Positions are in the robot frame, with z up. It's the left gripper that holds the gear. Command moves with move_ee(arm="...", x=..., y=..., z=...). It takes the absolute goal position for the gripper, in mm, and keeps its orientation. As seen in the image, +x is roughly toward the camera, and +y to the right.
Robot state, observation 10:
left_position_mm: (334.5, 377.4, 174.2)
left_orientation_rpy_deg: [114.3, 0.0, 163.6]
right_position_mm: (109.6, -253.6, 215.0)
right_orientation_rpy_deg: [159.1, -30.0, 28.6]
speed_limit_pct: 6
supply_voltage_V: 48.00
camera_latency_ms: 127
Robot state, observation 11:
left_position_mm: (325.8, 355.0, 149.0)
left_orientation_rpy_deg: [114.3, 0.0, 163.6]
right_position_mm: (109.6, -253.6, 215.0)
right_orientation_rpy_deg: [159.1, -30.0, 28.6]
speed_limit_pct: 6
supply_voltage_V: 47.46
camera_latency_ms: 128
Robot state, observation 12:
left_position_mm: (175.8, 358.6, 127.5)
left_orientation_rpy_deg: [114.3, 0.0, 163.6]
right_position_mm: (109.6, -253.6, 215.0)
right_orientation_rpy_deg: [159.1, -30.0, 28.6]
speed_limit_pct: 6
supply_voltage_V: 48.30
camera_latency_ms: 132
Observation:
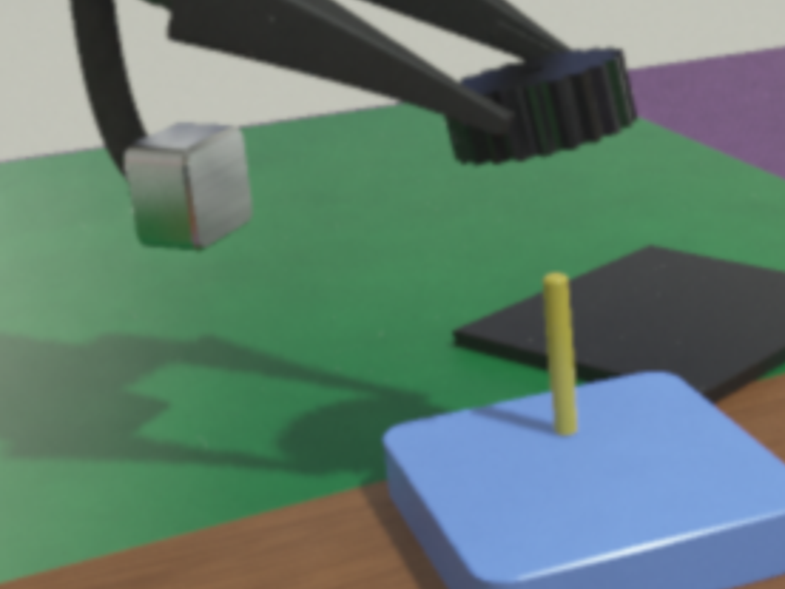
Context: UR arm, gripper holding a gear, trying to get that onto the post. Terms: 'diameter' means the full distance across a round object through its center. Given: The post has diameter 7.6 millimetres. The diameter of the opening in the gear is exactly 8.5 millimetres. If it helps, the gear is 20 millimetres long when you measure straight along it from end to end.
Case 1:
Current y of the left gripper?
358.6 mm
